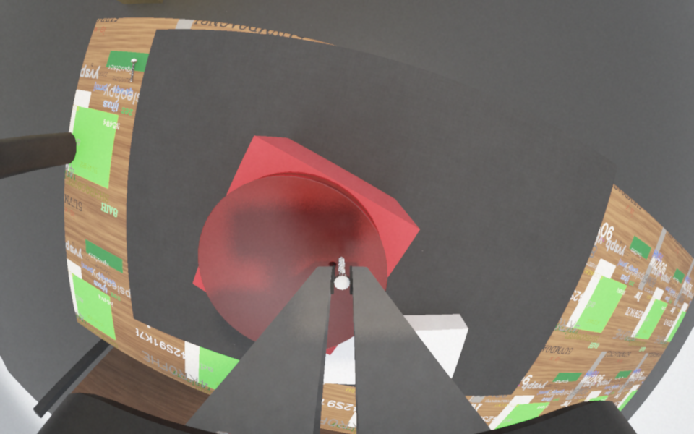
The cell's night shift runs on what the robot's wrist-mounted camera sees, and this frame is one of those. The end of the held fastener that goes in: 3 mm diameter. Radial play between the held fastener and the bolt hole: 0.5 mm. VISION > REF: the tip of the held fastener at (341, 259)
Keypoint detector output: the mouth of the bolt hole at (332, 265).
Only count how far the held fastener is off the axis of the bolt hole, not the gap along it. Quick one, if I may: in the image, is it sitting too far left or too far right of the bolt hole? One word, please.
right
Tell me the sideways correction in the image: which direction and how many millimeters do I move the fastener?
Left, 4.6 mm
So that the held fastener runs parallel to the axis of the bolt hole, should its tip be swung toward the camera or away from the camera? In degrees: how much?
0.3° away
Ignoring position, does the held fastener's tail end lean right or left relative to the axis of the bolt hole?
right
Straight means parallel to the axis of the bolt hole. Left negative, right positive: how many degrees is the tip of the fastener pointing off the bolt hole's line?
-2.0°
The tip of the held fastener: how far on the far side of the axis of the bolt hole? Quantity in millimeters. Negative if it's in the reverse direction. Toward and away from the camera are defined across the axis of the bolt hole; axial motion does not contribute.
-7.1
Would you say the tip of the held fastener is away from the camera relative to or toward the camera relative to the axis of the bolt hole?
toward
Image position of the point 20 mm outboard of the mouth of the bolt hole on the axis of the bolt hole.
(330, 281)
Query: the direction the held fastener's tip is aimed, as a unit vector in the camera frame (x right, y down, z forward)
[-0.03, -0.26, 0.97]
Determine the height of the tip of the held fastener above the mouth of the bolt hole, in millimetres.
6.9
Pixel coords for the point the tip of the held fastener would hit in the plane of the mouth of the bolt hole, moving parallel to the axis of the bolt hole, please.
(341, 254)
